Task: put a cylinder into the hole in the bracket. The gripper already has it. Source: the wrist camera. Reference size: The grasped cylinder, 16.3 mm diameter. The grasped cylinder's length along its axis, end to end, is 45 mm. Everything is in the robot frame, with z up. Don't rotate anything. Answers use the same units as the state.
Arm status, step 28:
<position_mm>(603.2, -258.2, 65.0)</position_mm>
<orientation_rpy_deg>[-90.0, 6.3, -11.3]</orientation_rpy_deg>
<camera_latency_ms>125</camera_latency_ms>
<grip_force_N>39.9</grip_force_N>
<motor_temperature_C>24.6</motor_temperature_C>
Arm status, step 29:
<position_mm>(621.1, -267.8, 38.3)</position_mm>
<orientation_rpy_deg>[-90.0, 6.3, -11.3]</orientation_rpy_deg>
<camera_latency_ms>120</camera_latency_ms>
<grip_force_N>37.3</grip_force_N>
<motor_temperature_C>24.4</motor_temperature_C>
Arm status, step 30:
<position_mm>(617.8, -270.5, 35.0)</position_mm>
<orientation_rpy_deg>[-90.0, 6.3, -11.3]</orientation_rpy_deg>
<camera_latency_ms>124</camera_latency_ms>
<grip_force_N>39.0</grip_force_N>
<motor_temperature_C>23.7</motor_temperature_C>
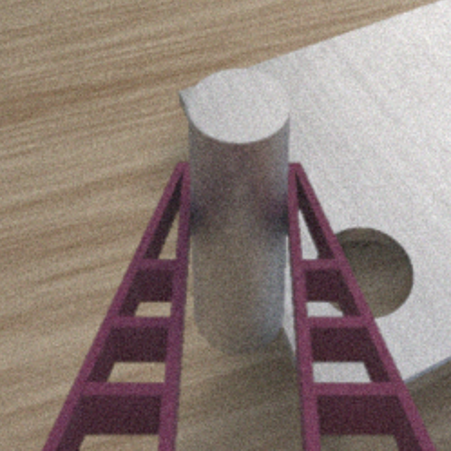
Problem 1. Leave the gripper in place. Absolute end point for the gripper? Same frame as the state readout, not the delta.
(617.8, -270.5, 35.0)
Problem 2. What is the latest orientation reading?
[-90.0, 6.3, -11.3]
